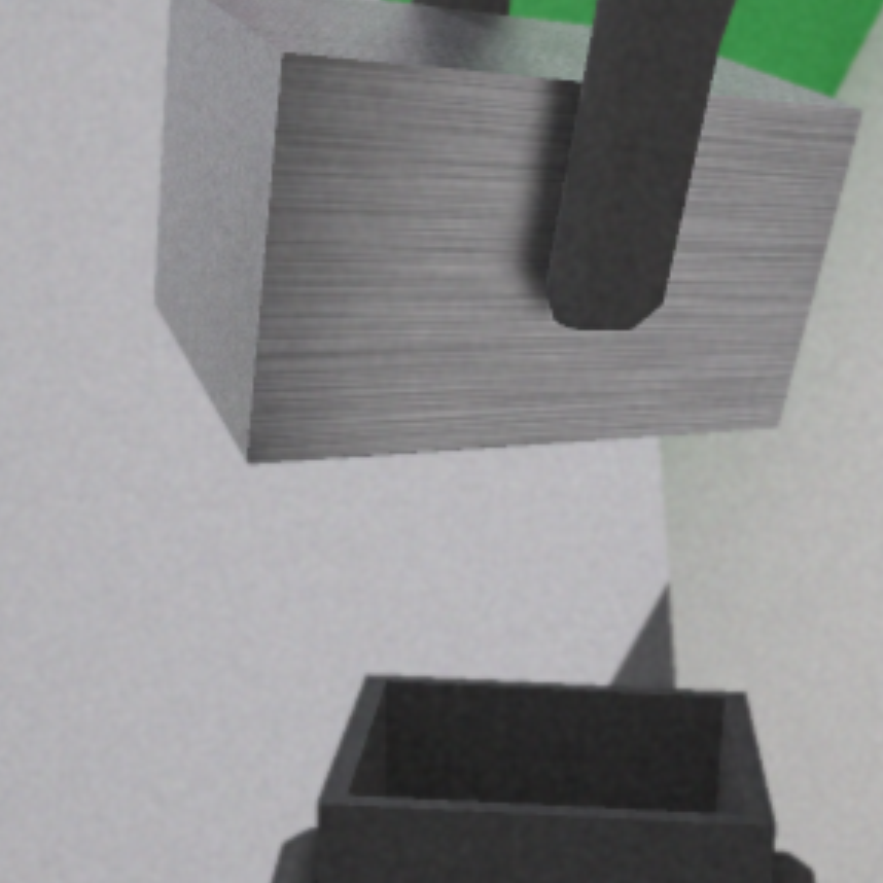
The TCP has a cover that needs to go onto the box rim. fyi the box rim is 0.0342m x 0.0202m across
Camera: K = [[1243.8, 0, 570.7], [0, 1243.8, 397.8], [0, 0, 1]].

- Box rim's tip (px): [551, 742]
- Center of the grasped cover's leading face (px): [465, 368]
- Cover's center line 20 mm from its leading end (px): [506, 104]
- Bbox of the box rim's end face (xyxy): [315, 673, 776, 826]
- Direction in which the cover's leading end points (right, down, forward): [-0.18, 0.91, 0.38]
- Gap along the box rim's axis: 31 mm
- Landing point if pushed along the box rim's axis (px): [458, 734]
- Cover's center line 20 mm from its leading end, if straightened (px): [469, 96]

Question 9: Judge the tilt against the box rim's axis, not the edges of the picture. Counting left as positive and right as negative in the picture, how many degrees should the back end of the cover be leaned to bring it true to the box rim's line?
7.7°

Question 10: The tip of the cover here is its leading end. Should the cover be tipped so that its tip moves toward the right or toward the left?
Its tip should move toward the right.

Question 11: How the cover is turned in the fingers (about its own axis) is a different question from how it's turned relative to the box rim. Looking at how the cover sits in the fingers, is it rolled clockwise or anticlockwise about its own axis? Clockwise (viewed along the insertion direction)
Anticlockwise

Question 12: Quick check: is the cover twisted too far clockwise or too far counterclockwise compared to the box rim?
counterclockwise

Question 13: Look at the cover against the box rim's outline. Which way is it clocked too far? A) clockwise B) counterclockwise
B

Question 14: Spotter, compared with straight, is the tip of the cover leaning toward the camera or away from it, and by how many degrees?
Away from the camera, 7.8°
